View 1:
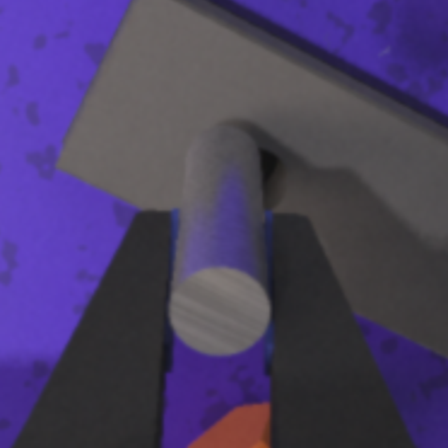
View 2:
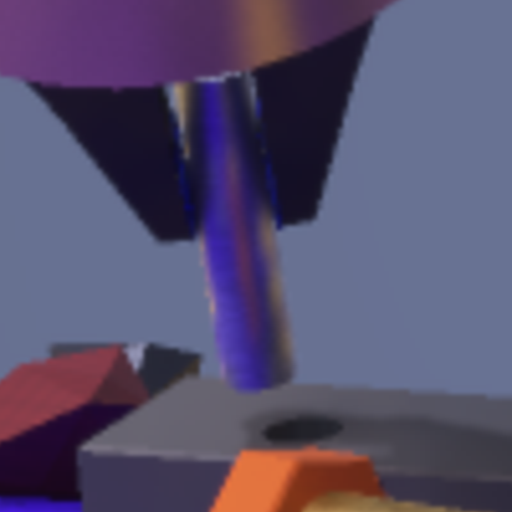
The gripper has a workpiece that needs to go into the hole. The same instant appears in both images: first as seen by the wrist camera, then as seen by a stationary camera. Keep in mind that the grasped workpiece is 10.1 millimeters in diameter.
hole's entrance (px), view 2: (302, 430)
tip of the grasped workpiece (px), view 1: (223, 159)
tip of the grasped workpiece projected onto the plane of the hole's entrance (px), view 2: (265, 421)
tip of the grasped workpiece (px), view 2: (261, 375)
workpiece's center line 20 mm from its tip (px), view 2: (238, 233)
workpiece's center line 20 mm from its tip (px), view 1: (222, 218)
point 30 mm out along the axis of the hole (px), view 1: (274, 256)
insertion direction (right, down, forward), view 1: [-0.04, -0.32, 0.95]
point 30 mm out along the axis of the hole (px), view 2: (284, 208)
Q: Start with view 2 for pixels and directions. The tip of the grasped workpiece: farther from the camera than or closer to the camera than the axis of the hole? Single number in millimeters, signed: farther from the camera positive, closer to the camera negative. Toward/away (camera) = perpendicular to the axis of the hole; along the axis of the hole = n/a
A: +5
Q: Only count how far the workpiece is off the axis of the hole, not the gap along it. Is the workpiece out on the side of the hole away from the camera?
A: Yes
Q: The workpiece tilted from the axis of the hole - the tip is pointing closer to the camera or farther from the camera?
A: farther
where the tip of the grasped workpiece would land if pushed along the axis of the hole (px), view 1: (221, 147)
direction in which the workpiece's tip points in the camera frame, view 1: [0.03, -0.40, 0.92]
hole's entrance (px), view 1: (252, 181)
